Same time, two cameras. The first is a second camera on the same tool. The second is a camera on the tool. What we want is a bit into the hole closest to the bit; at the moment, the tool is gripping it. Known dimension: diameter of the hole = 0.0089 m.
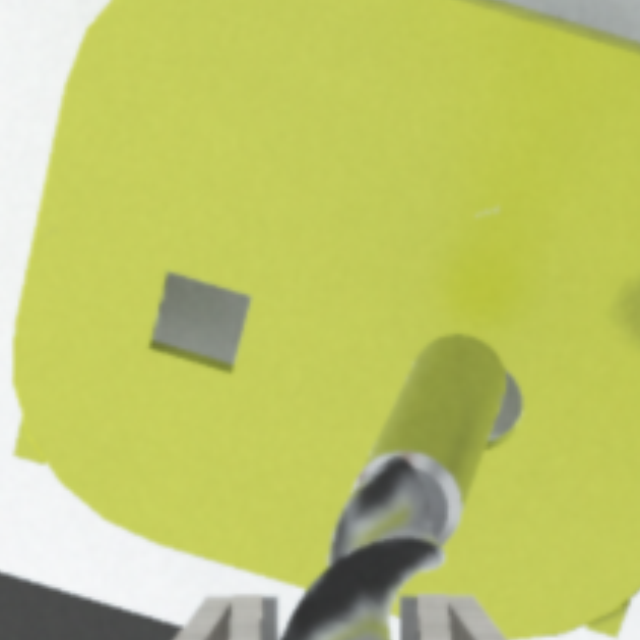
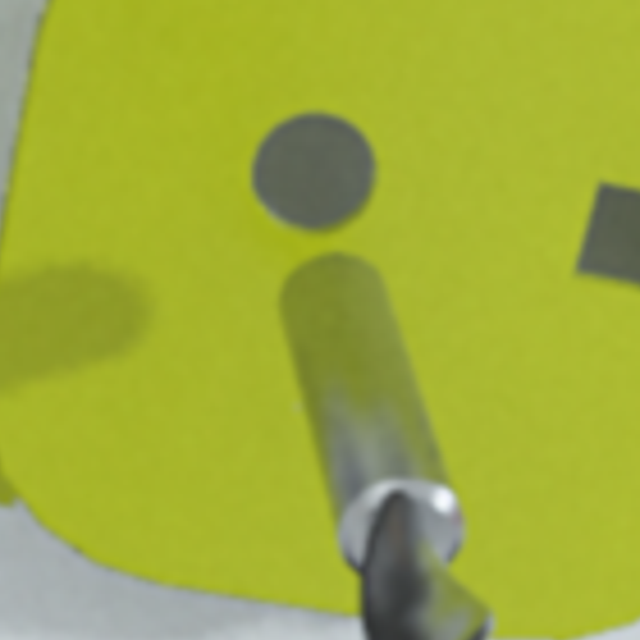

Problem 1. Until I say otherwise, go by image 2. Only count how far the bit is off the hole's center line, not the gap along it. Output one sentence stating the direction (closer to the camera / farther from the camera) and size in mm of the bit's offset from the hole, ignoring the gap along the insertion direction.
The bit is 5.9 mm farther from the camera.
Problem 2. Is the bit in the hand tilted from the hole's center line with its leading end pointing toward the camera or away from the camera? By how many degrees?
8° toward
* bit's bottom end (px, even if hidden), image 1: [459, 378]
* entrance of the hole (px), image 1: [469, 404]
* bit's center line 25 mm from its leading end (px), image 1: [417, 477]
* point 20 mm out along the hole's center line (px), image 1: [443, 513]
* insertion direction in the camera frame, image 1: [0.15, -0.49, 0.86]
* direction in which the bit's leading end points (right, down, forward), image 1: [0.17, -0.37, 0.91]
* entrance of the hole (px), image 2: [314, 174]
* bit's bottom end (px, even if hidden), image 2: [331, 298]
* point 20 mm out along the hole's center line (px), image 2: [348, 267]
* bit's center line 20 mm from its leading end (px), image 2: [374, 443]
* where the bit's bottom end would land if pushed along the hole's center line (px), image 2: [318, 258]
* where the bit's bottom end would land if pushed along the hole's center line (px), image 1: [470, 336]
